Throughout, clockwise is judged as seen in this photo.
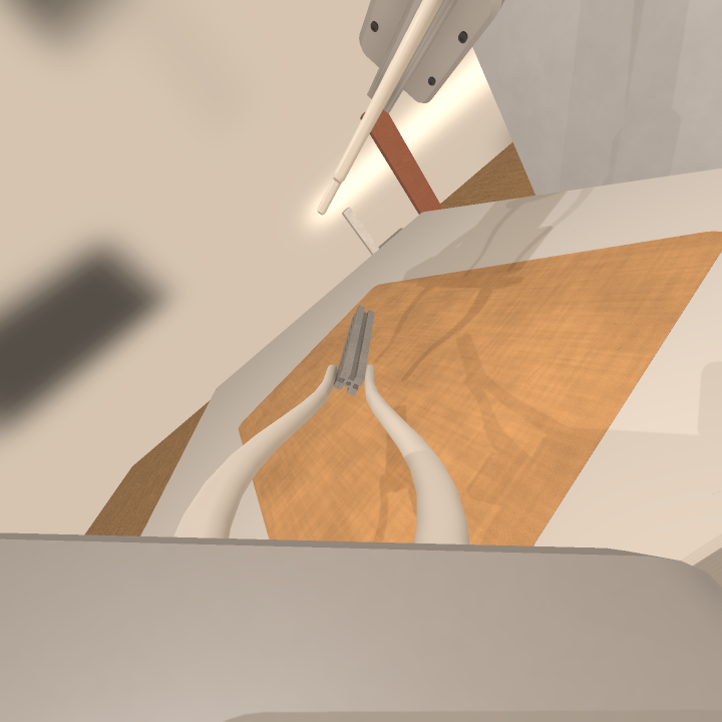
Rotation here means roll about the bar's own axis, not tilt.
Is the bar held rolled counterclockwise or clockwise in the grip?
clockwise
